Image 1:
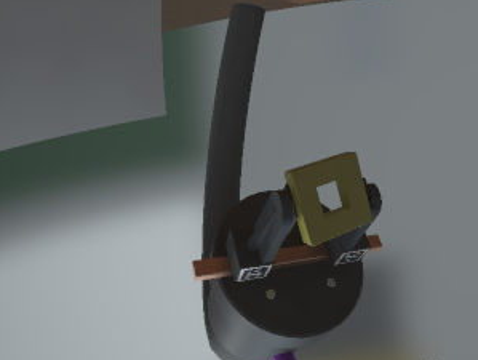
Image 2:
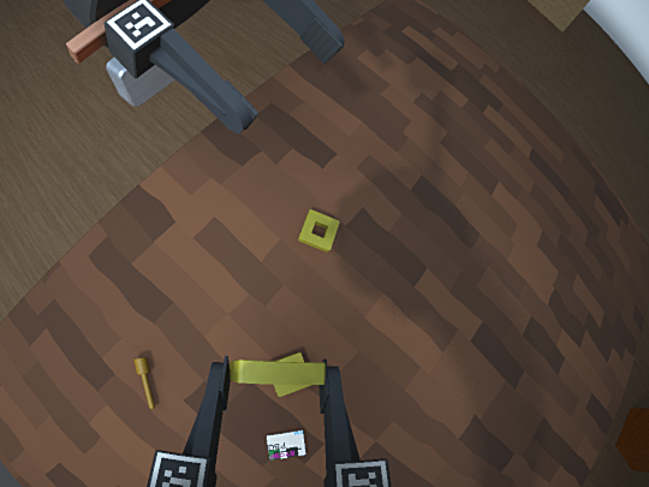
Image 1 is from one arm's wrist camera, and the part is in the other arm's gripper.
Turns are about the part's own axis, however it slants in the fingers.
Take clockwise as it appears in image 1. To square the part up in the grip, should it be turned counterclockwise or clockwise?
clockwise
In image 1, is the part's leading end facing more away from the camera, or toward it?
toward
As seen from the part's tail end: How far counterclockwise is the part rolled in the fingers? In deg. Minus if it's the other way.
-13
